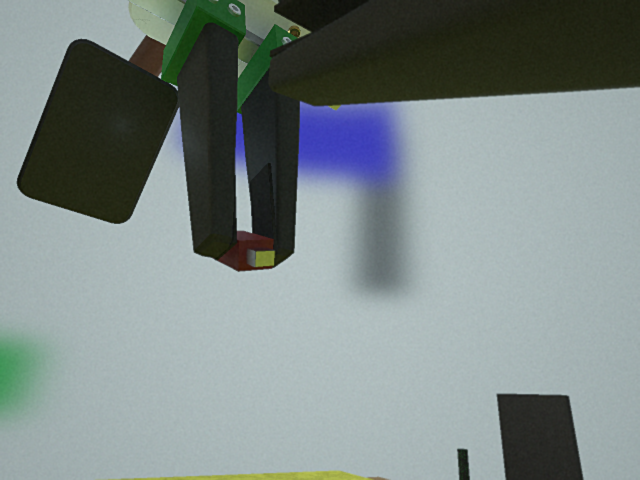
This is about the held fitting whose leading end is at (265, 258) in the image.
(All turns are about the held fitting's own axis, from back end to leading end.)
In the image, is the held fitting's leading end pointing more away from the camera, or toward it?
toward
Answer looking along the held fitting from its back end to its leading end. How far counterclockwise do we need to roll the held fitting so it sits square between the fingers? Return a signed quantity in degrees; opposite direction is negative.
13
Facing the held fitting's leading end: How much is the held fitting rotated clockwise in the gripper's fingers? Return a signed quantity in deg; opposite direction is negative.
-13
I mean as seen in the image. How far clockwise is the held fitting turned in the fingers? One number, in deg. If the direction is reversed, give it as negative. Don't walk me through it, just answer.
-13
